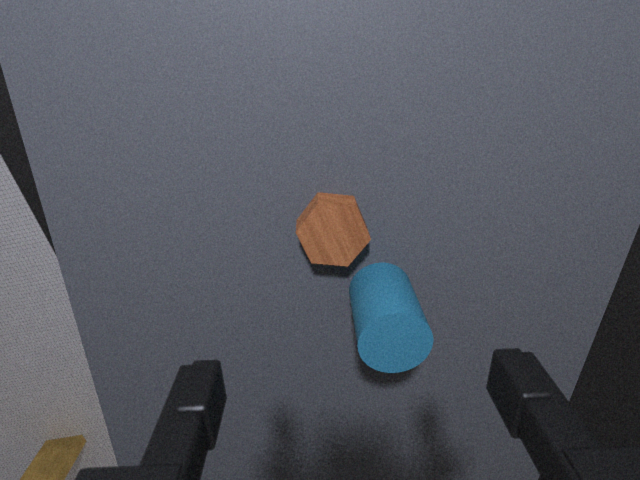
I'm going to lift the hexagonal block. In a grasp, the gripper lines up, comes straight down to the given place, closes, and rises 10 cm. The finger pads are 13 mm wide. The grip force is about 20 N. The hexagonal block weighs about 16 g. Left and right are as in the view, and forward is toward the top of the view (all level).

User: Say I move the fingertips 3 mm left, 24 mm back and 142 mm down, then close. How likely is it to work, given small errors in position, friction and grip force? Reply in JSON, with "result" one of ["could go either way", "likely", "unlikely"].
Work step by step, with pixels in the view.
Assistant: Open fingertips: [266, 242] and [387, 237]
Their height above the table: 8 mm
Way in: clear.
The fingers overlap it by 11 mm from their tips.
Width at the pads: 43 mm
Once gripped, the pads press on it about 10° from head-on.
Weight: about 16 g
Center of mass: [332, 229], 8 mm horizontally from the middle of where it's gripped
The pads can hold that.
Answer: {"result": "likely"}
